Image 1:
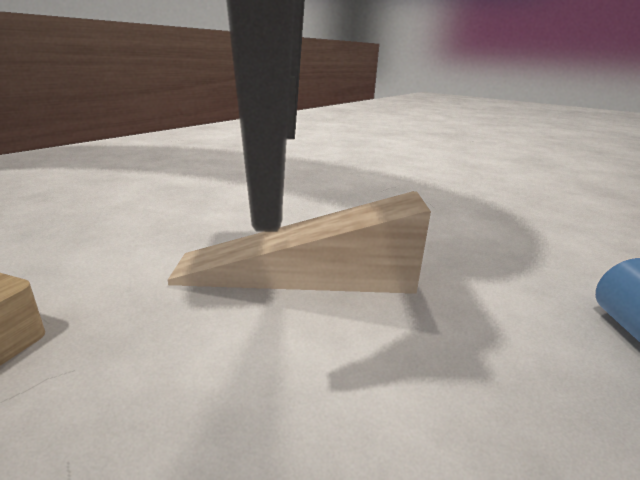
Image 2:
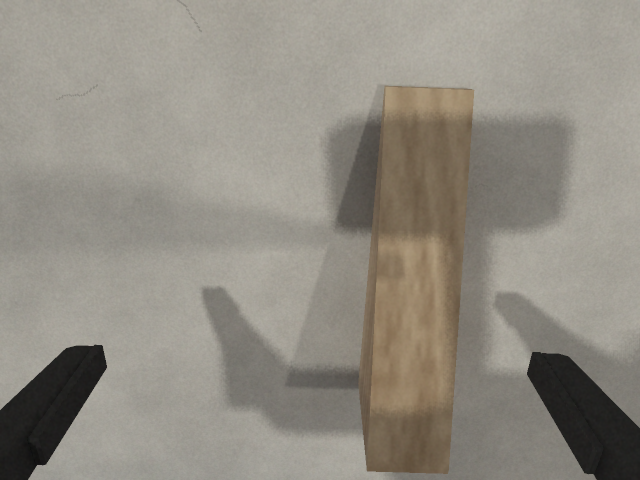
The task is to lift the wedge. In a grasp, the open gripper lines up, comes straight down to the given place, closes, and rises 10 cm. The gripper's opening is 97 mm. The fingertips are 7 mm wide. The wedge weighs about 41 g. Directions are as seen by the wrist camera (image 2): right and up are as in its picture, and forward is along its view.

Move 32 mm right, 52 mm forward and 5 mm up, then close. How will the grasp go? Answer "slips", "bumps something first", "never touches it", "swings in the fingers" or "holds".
holds
